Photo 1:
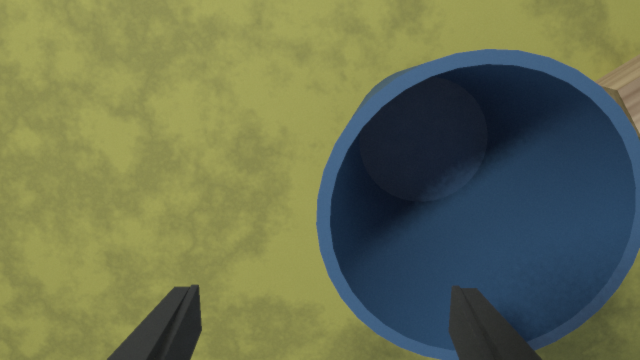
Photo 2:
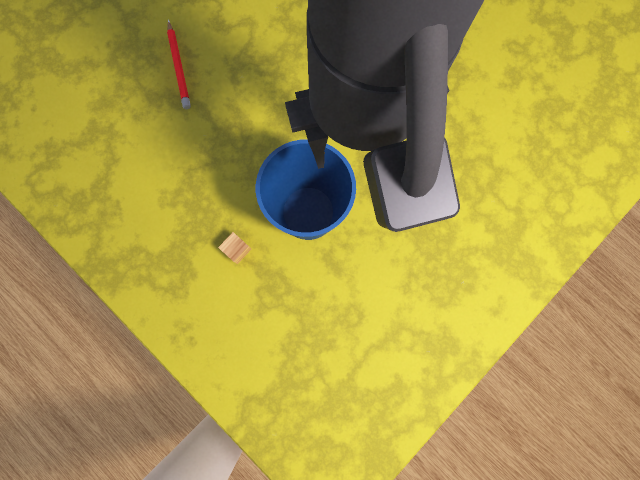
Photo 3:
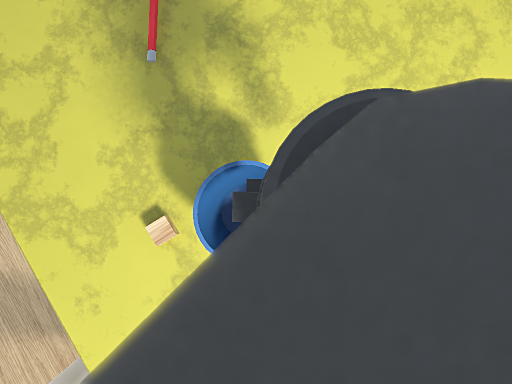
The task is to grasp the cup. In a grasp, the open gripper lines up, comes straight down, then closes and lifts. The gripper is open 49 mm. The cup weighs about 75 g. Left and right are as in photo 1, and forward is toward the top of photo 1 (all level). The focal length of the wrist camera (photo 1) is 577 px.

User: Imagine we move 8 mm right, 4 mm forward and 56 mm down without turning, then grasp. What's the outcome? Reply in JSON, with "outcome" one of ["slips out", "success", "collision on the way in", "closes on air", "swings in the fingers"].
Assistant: {"outcome": "success"}
